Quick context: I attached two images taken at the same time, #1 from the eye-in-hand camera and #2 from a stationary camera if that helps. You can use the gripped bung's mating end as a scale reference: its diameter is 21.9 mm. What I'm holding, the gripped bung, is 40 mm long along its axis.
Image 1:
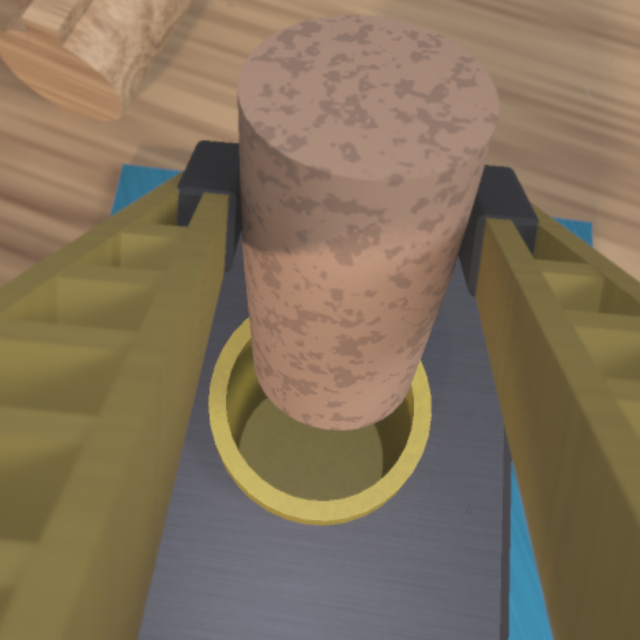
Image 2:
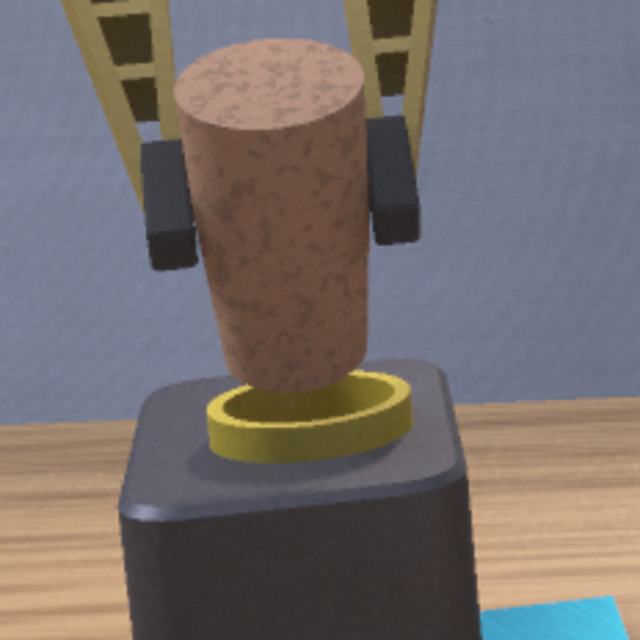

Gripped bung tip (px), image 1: (333, 357)
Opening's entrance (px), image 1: (319, 400)
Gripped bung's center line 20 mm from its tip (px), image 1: (348, 241)
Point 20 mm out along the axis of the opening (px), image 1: (326, 356)
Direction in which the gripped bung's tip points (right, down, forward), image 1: [-0.04, 0.77, 0.64]
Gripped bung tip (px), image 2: (296, 350)
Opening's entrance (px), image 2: (308, 398)
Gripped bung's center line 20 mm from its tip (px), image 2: (283, 221)
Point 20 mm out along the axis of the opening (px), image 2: (294, 251)
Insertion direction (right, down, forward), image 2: [0.07, 0.98, 0.17]
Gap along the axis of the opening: 7.5 mm
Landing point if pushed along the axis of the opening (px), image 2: (301, 405)
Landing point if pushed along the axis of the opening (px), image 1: (330, 373)

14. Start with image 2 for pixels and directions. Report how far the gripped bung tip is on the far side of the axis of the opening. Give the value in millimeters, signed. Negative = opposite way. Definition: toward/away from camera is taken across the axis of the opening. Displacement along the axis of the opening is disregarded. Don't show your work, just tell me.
-3.3

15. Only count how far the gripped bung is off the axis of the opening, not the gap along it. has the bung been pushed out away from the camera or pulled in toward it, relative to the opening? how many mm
pulled in toward the camera, 3.3 mm

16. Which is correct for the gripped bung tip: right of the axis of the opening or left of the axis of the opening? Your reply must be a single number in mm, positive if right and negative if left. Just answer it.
-1.0

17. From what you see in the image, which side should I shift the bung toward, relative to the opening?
The right

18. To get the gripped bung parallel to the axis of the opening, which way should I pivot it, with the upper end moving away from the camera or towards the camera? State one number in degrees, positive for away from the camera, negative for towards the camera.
20.7

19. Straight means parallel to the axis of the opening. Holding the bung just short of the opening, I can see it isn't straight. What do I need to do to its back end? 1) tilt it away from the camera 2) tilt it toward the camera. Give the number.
1
